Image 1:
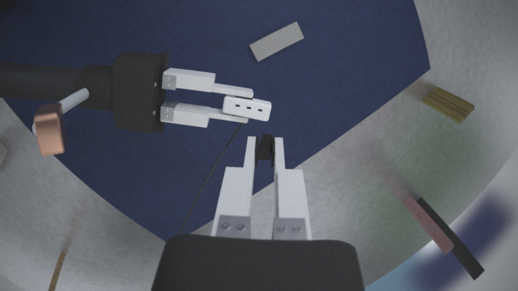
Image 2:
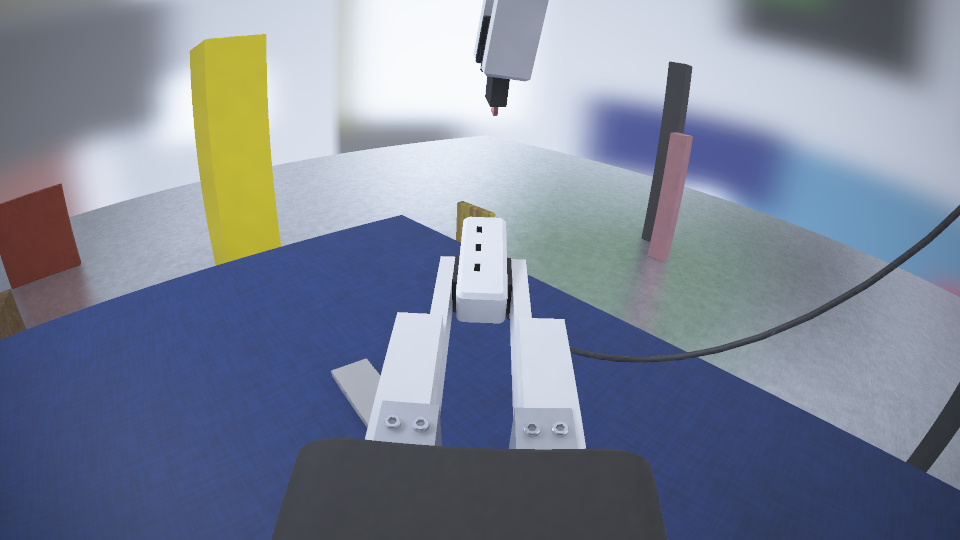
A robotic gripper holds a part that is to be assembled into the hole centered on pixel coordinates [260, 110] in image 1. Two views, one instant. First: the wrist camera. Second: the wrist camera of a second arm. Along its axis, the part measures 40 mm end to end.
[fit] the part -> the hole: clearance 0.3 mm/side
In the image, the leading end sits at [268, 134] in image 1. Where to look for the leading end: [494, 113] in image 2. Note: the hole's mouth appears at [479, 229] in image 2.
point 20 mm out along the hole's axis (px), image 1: [259, 115]
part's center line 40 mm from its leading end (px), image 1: [263, 156]
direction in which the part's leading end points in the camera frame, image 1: [0.13, -0.48, 0.87]
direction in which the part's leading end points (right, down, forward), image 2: [-0.08, 0.68, 0.73]
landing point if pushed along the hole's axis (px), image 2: [489, 215]
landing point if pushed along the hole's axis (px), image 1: [269, 115]
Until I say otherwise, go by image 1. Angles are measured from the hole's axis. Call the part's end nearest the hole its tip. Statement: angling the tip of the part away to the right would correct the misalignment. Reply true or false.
false
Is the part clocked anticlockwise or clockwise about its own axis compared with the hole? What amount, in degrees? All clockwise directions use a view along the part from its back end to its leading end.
Unclear from this view: somewhere between 18° clockwise and 24° anticlockwise. I'd look again from closer, or from another side.
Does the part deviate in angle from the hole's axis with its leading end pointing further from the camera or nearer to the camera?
nearer
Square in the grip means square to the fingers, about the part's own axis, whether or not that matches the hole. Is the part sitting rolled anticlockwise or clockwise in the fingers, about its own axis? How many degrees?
Hard to tell from this view: probably between 29° clockwise and 13° anticlockwise. I'd look again from closer, or from another side.
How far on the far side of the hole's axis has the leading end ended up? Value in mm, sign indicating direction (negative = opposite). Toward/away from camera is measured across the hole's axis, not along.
6
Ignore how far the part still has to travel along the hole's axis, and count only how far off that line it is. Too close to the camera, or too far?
Too far.
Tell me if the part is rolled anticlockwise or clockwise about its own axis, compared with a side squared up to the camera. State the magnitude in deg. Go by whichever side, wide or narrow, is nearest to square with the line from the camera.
Can't tell exactly from this view: somewhere between 35° clockwise and 30° anticlockwise. A closer look or another angle would help.
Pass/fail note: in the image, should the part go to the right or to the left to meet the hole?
To the left
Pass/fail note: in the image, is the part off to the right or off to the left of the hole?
Off to the right
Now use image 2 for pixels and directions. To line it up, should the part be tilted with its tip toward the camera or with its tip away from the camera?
Tilt it 4° with its tip toward the camera.
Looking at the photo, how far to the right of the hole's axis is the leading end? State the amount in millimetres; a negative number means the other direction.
5
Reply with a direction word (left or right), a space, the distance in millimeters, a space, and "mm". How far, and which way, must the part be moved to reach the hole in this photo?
left 5 mm
